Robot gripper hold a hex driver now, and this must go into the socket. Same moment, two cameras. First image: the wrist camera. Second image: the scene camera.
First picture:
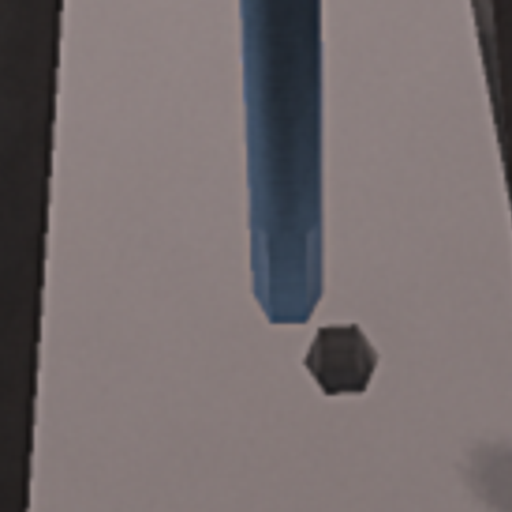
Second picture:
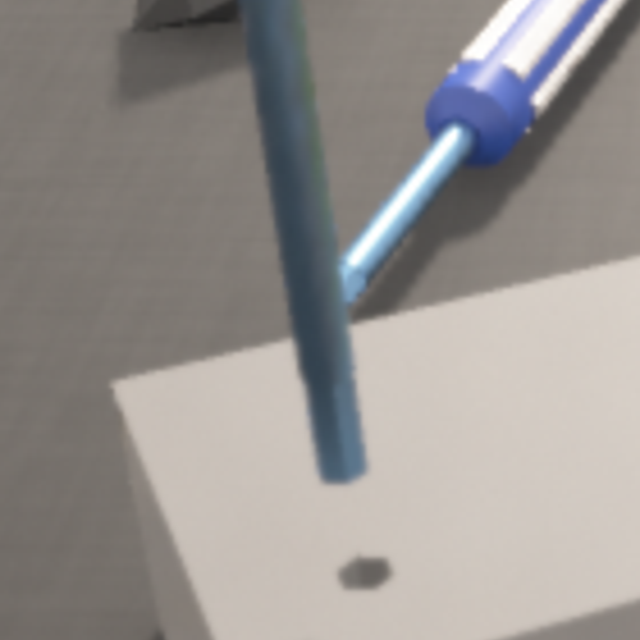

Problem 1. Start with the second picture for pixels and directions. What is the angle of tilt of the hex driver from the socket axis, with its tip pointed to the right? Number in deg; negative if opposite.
0

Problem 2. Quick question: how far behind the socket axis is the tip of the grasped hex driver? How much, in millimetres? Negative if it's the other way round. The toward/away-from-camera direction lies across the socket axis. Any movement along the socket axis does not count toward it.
3.4

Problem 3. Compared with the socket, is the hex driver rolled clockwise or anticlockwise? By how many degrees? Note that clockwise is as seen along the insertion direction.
clockwise, 4°

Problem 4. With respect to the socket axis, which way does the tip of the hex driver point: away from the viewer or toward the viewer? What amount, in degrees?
0°

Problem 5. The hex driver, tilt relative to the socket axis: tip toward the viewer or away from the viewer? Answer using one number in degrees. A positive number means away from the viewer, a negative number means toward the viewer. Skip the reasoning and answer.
0
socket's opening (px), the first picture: [341, 359]
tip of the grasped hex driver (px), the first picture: [288, 294]
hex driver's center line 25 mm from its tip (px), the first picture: [281, 46]
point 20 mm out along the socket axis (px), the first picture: [343, 178]
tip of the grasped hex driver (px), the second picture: [342, 472]
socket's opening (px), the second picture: [365, 573]
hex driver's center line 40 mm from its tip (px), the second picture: [275, 31]
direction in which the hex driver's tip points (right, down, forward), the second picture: [0.00, 0.83, 0.56]
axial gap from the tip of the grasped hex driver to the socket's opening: 8.1 mm
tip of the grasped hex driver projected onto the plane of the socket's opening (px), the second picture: [353, 550]
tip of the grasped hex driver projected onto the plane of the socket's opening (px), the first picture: [289, 363]

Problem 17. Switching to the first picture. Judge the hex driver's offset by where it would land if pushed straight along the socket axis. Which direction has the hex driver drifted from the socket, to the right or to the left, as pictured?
It has drifted to the left.

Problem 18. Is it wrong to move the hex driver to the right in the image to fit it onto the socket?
No
